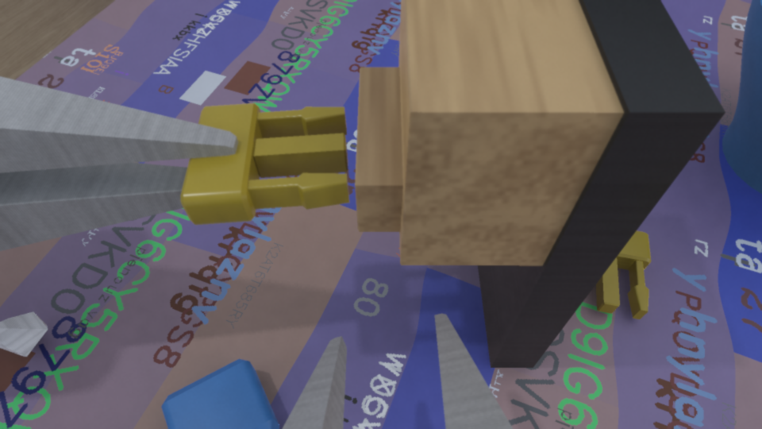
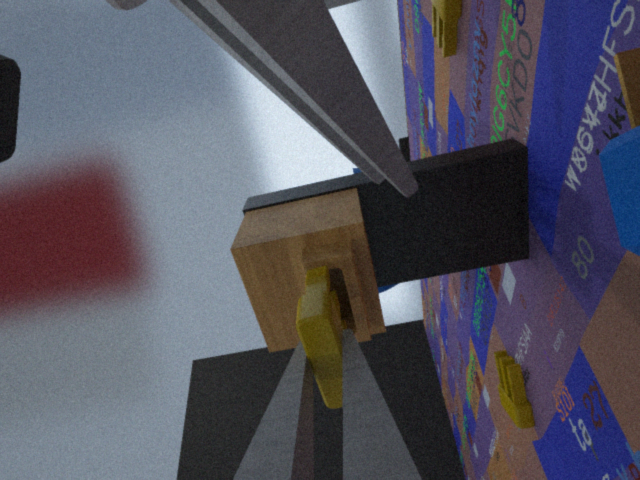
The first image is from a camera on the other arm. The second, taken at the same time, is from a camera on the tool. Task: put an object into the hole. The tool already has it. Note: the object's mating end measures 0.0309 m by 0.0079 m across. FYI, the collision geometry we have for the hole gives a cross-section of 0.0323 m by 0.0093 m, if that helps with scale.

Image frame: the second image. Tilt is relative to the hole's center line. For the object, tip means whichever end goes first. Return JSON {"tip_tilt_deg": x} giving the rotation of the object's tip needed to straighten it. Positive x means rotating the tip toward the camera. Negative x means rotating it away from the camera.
{"tip_tilt_deg": 4.2}
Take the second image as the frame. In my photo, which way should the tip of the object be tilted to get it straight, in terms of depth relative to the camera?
Toward the camera
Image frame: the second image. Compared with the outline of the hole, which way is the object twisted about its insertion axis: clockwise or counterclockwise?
It's twisted counterclockwise.
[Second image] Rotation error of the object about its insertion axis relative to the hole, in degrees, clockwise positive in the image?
-3.3
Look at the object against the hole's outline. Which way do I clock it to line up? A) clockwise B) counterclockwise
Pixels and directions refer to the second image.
A
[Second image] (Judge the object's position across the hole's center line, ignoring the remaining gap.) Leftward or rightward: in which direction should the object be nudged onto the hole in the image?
Rightward
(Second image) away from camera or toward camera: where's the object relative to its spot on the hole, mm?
toward camera, 4.4 mm
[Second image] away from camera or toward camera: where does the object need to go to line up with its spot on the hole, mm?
away from camera, 4.4 mm
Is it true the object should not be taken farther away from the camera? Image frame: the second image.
No
